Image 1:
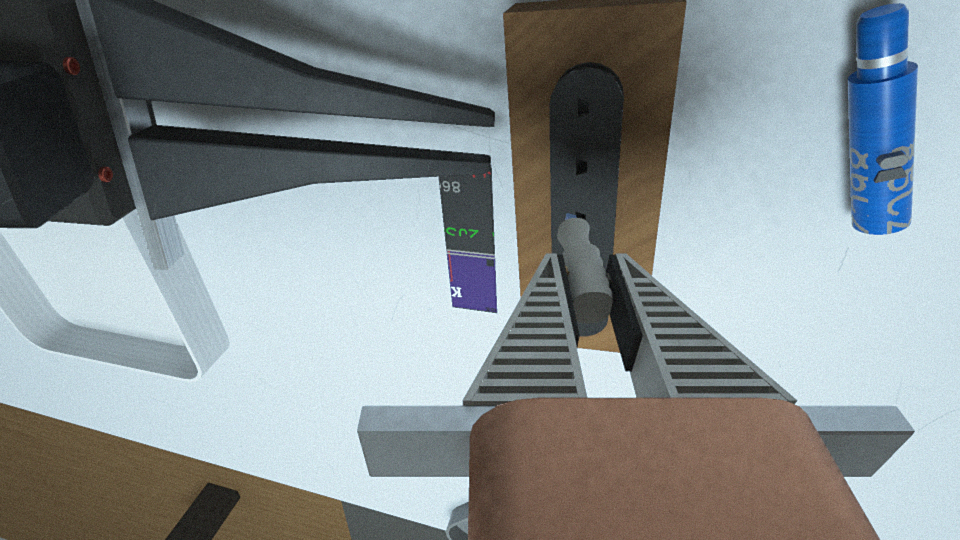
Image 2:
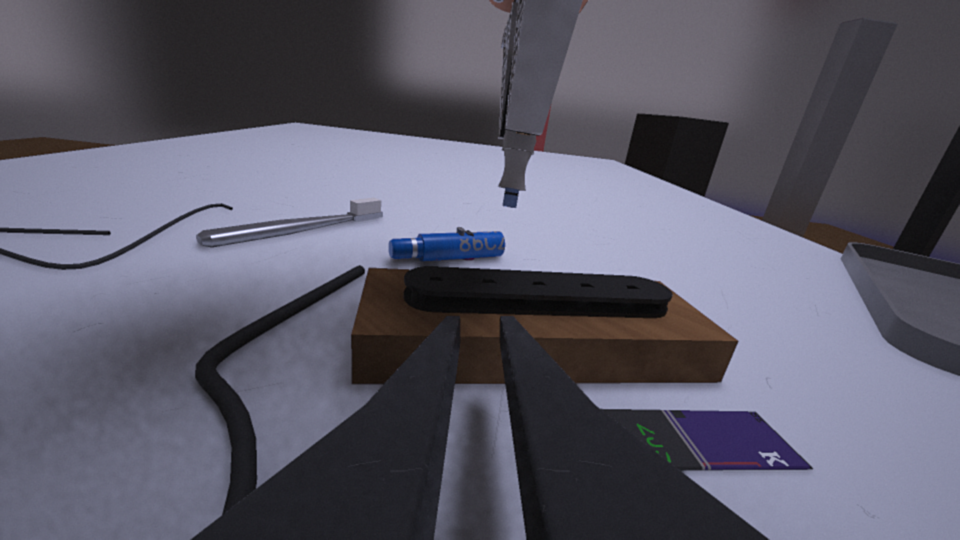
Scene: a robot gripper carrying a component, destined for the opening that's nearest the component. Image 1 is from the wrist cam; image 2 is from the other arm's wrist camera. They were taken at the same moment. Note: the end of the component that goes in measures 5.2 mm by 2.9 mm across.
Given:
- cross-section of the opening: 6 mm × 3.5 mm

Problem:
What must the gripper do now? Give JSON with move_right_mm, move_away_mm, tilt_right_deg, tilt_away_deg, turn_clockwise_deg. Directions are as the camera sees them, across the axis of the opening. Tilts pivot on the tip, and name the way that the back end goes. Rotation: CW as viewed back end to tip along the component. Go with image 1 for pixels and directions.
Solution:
{"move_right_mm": -0.3, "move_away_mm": -3.6, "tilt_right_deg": -15, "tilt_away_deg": -2, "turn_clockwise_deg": -6}
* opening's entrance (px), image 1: (581, 167)
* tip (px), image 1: (570, 219)
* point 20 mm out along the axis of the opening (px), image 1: (575, 194)
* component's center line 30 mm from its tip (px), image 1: (586, 286)
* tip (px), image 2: (508, 207)
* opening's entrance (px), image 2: (488, 280)
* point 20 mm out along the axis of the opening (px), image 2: (495, 231)
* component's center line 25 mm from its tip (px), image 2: (520, 136)
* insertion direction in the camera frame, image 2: [-0.11, 0.92, 0.38]
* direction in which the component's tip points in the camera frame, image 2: [-0.16, 0.98, 0.13]
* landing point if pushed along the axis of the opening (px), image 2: (497, 281)
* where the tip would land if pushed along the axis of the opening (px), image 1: (580, 177)
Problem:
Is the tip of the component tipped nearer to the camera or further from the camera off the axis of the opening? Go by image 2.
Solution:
nearer
